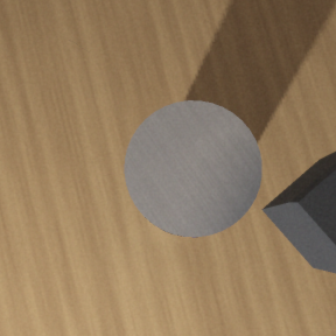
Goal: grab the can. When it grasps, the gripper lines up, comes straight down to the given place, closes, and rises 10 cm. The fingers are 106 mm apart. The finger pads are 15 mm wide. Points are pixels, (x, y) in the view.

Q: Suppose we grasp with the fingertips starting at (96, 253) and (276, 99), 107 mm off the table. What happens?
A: It's held firmly, and lifts cleanly.
